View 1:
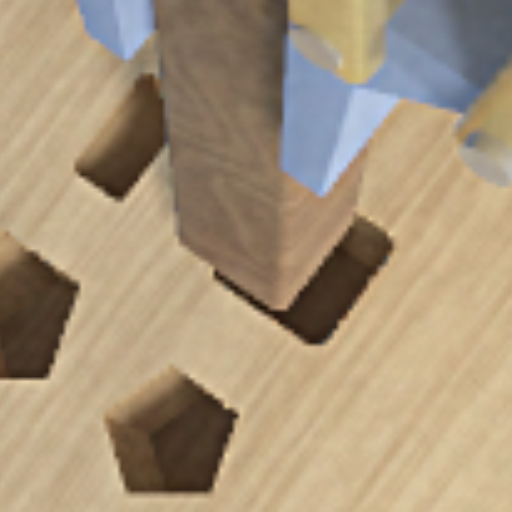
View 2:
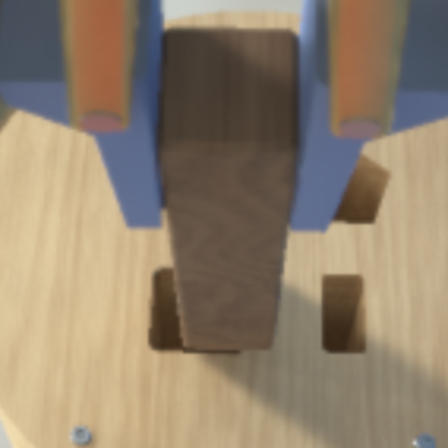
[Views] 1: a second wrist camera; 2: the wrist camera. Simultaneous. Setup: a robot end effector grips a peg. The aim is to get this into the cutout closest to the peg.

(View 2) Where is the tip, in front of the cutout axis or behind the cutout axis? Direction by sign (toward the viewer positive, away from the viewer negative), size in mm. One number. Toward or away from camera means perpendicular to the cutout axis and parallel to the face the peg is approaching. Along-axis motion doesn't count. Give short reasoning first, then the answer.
Tip at (229, 307), cutout at (198, 309)
Gap along the axis ≈ 1.4 mm
Pushed straight in, it lands at (229, 310)
Its miss has a component of 0.9 px toward the viewer
Scale that way ≈ 4.53 px/mm
Offset = 0.9 / 4.53 = 0.2 mm
Answer: 0.2
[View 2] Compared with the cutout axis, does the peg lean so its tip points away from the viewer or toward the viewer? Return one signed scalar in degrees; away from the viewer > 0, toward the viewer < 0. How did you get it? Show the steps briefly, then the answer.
If it were straight, the peg would be seen about 26° from end-on
It's seen about 17° from end-on
Its rear end leans 26 - 17 = 9° toward the viewer, so its tip points away from the viewer
Answer: 9
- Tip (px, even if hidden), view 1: (266, 228)
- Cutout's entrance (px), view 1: (302, 256)
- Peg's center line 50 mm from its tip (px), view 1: (273, 91)
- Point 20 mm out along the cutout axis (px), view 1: (292, 229)
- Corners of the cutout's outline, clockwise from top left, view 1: (288, 163), (398, 241), (317, 350), (207, 271)
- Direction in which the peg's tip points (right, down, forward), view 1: [-0.04, 0.26, 0.96]
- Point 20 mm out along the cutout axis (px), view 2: (197, 262)
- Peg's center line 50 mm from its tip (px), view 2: (229, 213)
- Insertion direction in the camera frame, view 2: [-0.03, 0.41, 0.91]
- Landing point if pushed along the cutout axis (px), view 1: (267, 230)
